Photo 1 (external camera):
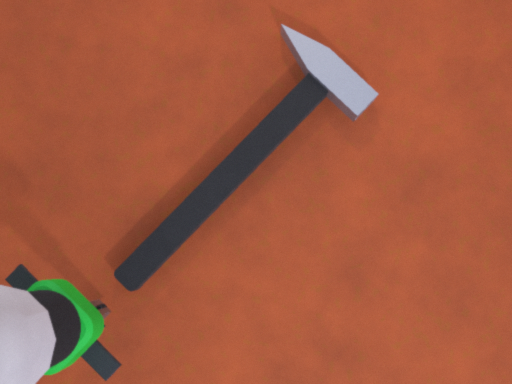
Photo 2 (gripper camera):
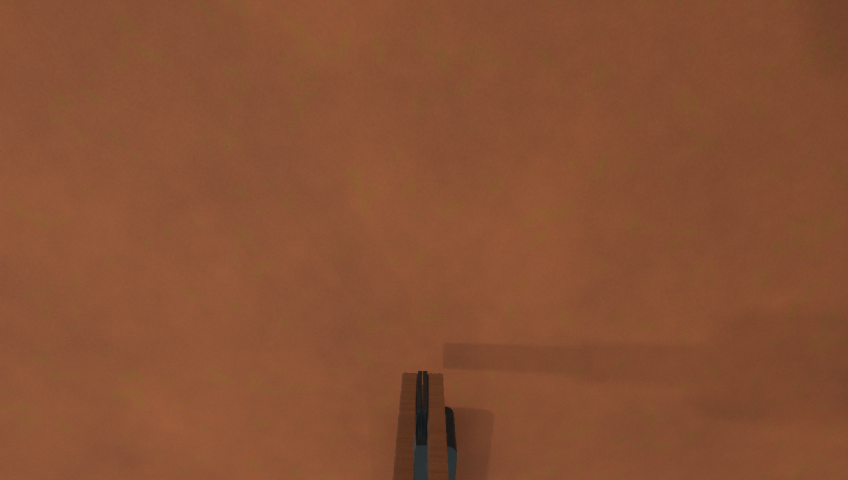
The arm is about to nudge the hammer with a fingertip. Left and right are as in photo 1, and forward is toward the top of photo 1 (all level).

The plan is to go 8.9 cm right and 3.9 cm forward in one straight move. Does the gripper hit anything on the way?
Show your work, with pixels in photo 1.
Path of the gripper's tip: [100, 310] to [209, 262]
Height above the table: 1.6 cm to 1.5 cm
After 2.4 cm, a finger hits the hammer at [126, 287].
Answer: Yes.
